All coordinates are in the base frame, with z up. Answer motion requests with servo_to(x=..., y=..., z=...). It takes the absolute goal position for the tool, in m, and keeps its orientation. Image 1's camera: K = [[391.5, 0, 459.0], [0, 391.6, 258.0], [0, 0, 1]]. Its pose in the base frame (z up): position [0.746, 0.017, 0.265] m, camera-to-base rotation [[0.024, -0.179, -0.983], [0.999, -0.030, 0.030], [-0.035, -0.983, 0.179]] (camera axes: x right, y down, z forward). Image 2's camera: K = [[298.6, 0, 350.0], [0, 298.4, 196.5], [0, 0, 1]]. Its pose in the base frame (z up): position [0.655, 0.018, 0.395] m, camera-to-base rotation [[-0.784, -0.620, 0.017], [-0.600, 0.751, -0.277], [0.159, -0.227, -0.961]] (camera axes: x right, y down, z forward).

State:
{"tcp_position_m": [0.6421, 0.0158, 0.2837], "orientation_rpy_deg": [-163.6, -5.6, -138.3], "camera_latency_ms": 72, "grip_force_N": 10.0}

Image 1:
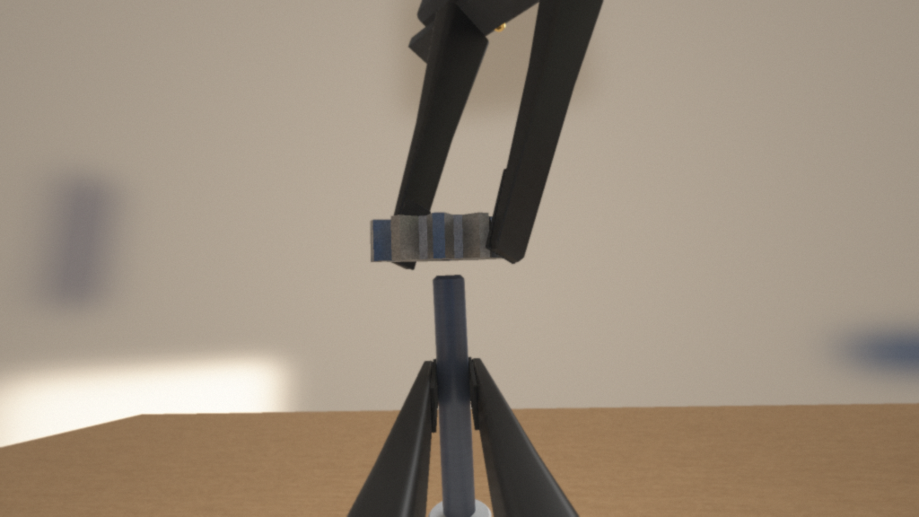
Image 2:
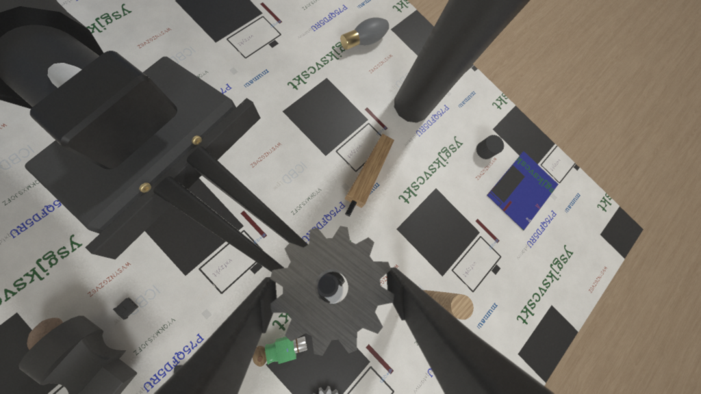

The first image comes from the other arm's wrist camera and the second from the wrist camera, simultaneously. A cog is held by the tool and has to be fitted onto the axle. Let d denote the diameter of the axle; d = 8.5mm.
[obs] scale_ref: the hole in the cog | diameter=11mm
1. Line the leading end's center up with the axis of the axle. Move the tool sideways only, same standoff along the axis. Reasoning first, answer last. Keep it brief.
Now at [0.6421, 0.0158, 0.2837]
Move by [0.0022, 0.0005, -0.0003]
x: 0.6421 + 0.0022 = 0.6443
y: 0.0158 + 0.0005 = 0.0163
z: 0.2837 - 0.0003 = 0.2834
Final answer: servo_to(x=0.6443, y=0.0163, z=0.2834)
